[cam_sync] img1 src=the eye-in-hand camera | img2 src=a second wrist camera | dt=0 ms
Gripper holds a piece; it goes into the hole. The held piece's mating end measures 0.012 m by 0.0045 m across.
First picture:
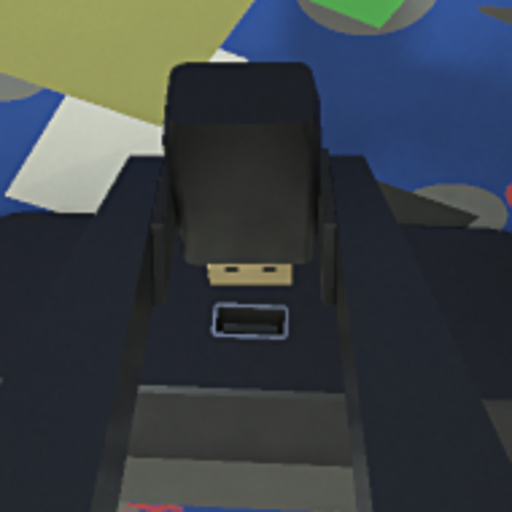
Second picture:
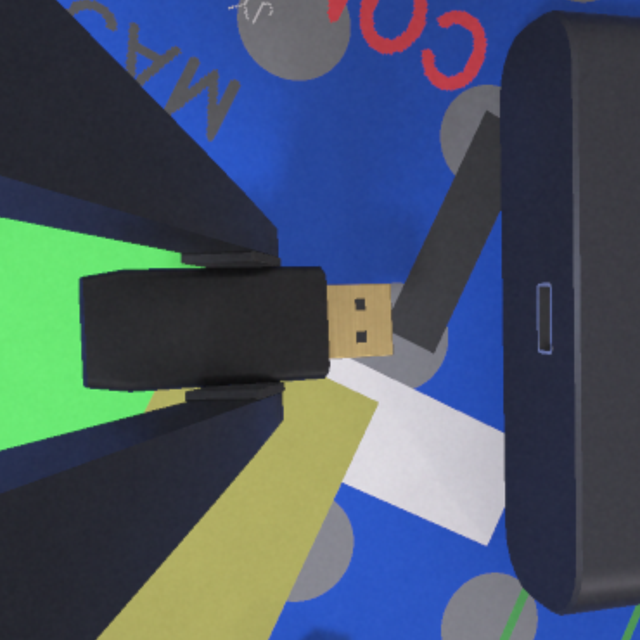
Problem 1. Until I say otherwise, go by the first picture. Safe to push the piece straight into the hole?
No. Tilt the piece's back end 7.0° farther from the camera, pivoting on its tip. Twist it 2.3° clockwise, as seen from its back end. Move the piece 0.0089 m farther from the camera. Then push it straight in.
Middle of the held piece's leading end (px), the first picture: x=251, y=269
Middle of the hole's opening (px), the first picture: x=250, y=321
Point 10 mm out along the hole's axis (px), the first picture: x=249, y=292
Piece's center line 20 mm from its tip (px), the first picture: x=247, y=208
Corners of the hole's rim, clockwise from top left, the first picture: x=217, y=306, x=285, y=309, x=284, y=336, x=214, y=333
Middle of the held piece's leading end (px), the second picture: x=387, y=319
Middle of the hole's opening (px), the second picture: x=544, y=318
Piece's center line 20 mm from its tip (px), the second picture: x=272, y=324
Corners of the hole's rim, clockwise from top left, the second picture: x=538, y=286, x=550, y=286, x=550, y=351, x=539, y=349
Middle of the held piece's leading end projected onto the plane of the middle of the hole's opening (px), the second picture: x=567, y=314
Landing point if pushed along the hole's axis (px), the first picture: x=253, y=374
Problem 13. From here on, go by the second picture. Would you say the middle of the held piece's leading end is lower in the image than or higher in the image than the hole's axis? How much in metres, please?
0.0007 m higher
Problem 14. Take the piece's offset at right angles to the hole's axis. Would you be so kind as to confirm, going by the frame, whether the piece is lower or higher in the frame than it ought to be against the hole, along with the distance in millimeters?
Higher, 0.7 mm
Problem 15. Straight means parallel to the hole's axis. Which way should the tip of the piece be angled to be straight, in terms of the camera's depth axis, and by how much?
Toward the camera, 7.1°
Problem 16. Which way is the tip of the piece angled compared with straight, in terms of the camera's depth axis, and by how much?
Away from the camera, 7.1°
